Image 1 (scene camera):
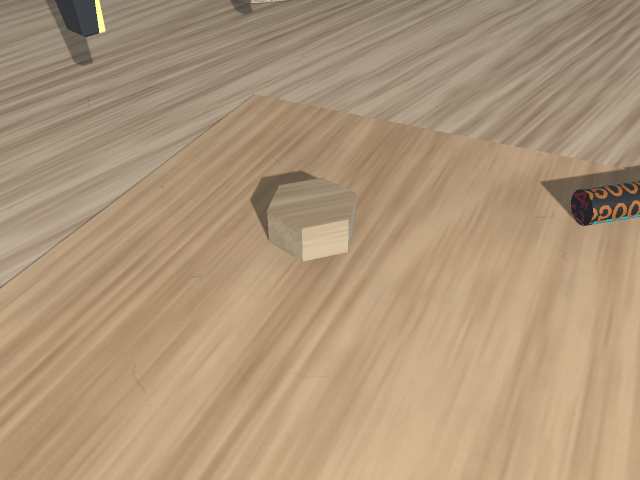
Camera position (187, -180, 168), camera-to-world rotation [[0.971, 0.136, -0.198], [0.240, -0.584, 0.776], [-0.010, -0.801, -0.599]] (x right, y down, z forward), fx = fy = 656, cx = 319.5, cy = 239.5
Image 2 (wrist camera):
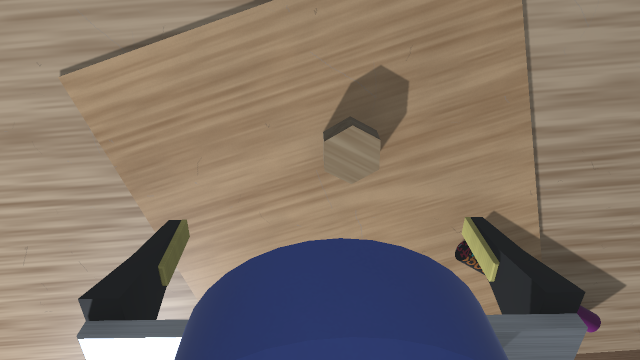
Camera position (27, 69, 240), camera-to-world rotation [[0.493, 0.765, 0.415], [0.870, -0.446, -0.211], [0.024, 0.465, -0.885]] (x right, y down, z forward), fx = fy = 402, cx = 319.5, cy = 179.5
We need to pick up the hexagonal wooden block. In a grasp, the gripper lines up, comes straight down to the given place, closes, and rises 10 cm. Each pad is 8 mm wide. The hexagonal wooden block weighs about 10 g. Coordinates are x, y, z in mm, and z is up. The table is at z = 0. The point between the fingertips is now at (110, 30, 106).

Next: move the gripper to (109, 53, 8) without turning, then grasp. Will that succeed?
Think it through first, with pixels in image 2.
Open fingertips: (263, 118) and (444, 117)
Their height above the table: 8 mm
Way in: clear.
The fingers overlap it by 8 mm from their tips.
They only catch its edge, so the first finger pushes it aside.
Answer: No
